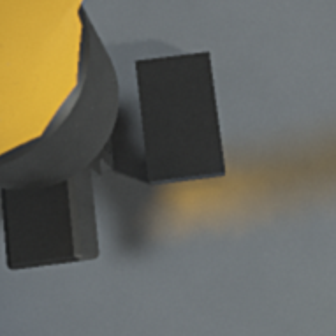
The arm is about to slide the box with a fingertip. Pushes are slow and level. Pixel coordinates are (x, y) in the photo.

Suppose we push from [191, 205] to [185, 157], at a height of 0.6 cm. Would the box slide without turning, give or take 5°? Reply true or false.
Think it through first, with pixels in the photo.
In the photo, it goes mostly up.
The center of mass is at [180, 119].
The push's line passes through the center of mass.
Pushing up, through the center of mass, slides it with almost no turn.
Answer: true
